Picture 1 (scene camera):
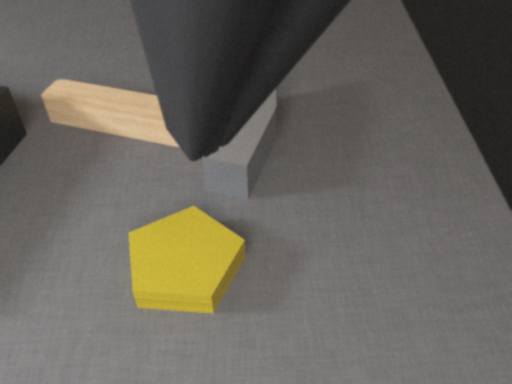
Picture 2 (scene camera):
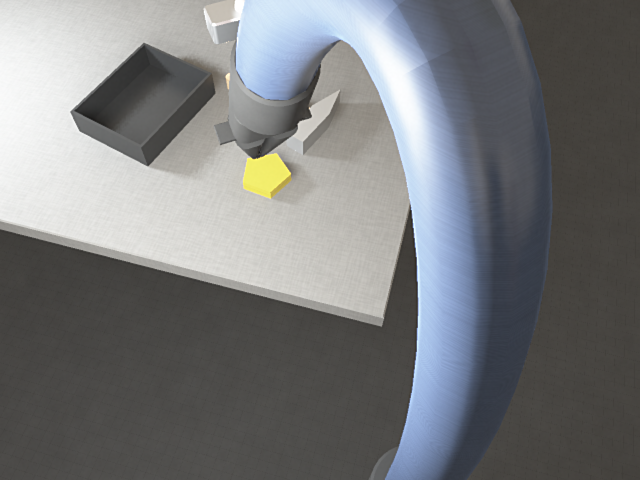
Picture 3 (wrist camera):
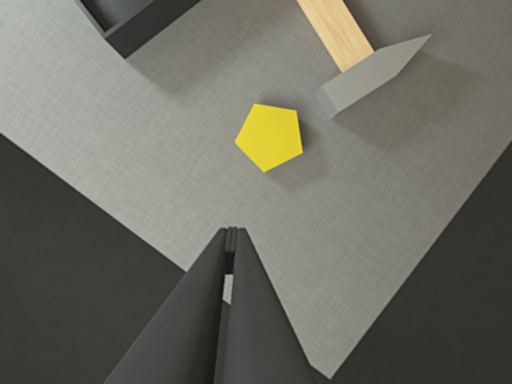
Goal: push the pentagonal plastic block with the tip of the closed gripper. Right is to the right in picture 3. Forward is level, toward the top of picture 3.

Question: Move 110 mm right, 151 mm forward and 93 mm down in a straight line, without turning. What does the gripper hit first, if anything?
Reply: Nothing
